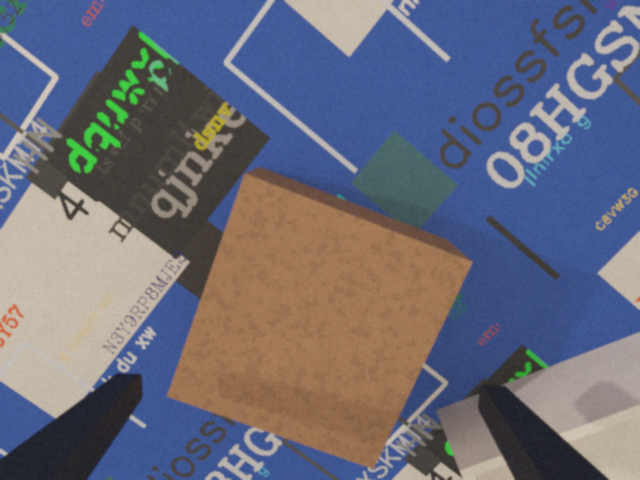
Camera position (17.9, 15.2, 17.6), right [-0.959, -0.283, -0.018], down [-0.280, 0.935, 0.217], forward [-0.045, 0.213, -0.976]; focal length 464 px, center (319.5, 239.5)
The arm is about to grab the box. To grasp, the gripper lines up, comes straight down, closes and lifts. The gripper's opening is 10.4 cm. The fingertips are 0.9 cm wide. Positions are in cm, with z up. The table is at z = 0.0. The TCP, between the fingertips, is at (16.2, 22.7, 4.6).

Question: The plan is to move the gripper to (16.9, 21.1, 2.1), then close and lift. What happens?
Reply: It's held firmly, and lifts cleanly.

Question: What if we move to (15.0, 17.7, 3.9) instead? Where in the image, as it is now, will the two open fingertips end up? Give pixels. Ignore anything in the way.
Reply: (224, 238) and (569, 248)

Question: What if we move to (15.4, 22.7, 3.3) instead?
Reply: (180, 370) and (488, 380)

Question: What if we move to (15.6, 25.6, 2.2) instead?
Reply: (168, 423) and (447, 432)

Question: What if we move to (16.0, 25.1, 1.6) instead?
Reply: (164, 398) and (435, 407)
